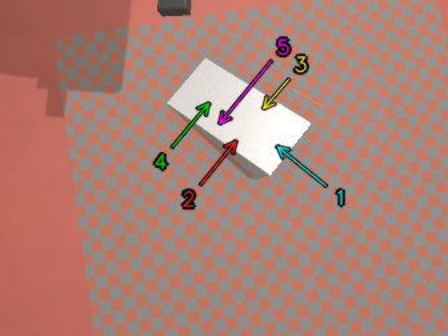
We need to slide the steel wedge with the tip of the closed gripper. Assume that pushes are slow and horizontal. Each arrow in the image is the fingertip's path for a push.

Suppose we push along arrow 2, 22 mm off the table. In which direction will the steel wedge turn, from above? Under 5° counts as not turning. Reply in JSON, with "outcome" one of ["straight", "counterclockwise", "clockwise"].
{"outcome": "straight"}

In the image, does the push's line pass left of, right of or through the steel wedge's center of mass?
Through it

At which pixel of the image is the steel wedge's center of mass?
(247, 125)

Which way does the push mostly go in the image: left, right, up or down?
up

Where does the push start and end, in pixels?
From (200, 184) to (235, 141)
